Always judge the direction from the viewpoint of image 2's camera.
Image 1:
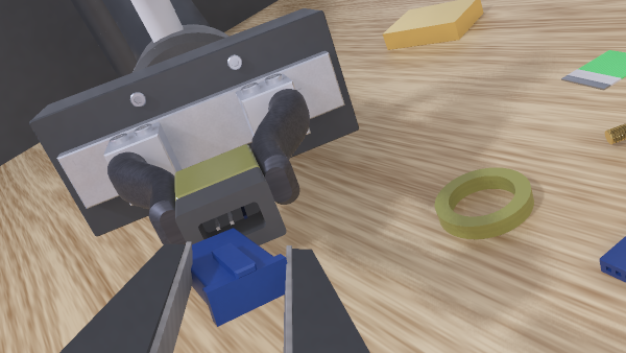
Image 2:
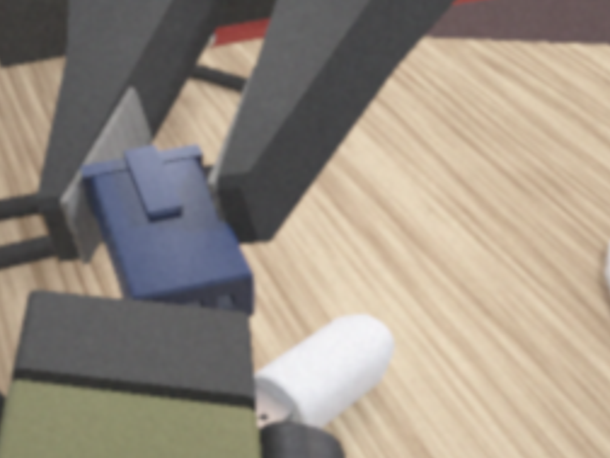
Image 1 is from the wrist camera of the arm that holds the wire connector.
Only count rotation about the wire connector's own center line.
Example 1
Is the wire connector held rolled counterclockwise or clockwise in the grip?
Clockwise
